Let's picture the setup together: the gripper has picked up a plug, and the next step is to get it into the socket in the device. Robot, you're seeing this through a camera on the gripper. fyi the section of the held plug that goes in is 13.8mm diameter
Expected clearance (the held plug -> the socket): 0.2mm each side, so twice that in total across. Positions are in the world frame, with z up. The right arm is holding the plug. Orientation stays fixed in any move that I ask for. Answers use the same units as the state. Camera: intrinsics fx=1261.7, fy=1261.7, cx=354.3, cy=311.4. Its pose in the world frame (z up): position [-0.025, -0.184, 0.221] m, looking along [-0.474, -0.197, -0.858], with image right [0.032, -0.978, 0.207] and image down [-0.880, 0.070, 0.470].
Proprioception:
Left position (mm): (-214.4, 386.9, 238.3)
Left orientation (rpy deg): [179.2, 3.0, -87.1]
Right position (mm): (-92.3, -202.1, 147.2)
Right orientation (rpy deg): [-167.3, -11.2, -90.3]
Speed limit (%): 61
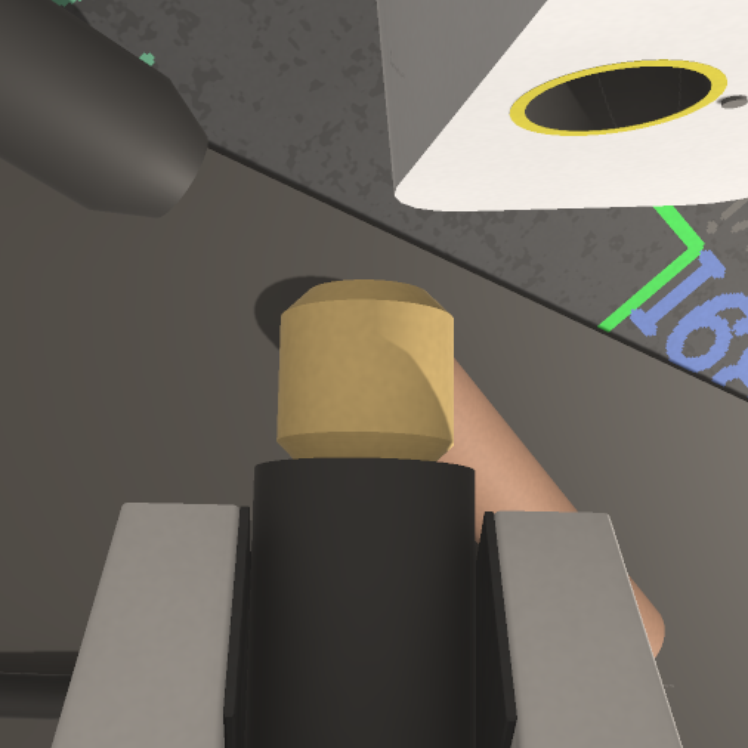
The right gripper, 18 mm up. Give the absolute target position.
(-92.3, -202.1, 165.2)
